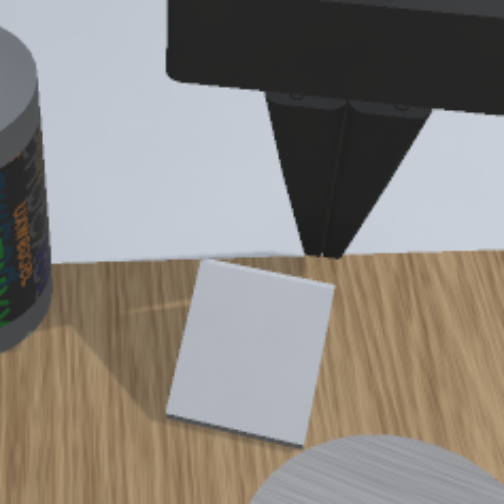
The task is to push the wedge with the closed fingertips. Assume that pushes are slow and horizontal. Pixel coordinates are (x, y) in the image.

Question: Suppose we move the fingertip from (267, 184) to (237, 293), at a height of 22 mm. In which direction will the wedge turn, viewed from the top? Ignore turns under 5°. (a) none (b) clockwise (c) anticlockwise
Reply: c
